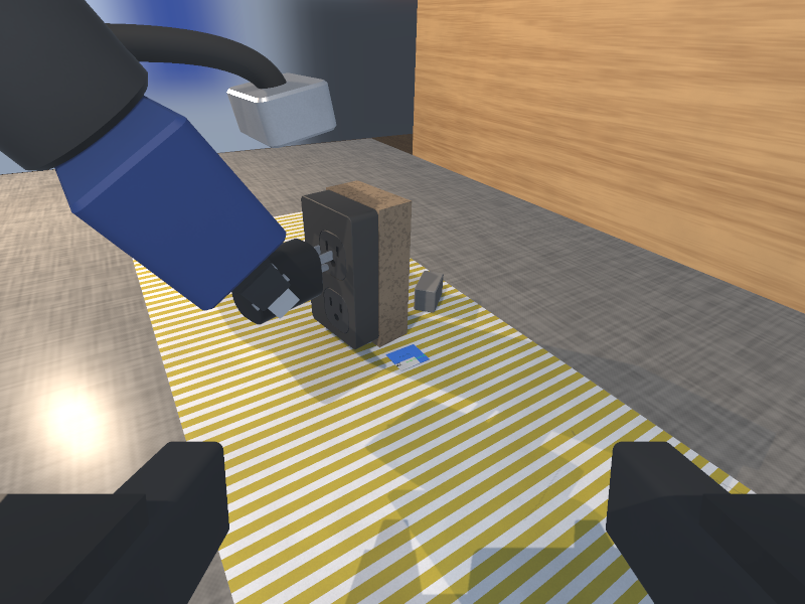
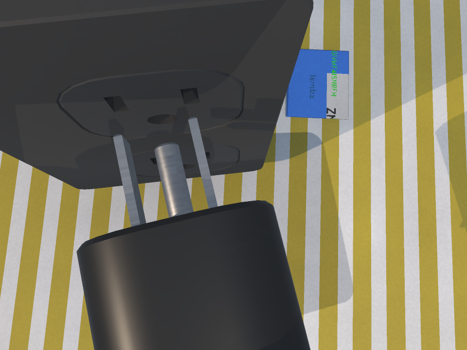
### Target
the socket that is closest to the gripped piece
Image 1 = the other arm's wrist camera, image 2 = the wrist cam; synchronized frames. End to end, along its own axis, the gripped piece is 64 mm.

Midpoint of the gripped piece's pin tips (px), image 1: (326, 258)
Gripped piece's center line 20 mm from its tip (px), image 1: (303, 268)
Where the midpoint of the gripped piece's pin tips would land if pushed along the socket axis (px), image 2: (159, 111)
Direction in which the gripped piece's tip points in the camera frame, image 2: [-0.23, -0.96, 0.17]
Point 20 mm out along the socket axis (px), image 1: (307, 263)
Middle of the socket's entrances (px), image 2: (158, 109)
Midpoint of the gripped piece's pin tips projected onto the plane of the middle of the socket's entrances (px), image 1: (332, 256)

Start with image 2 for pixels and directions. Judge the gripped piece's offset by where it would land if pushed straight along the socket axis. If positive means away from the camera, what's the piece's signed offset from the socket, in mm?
+1 mm

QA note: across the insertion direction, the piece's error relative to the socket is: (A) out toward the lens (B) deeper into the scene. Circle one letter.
B
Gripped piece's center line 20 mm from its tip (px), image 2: (185, 245)
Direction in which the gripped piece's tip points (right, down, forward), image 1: [0.65, -0.39, 0.65]
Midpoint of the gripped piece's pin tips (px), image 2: (161, 137)
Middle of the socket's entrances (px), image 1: (332, 255)
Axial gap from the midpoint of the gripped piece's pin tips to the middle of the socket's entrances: 5 mm
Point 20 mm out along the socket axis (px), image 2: (167, 218)

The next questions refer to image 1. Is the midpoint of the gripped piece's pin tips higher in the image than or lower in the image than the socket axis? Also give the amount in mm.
Lower, 1 mm
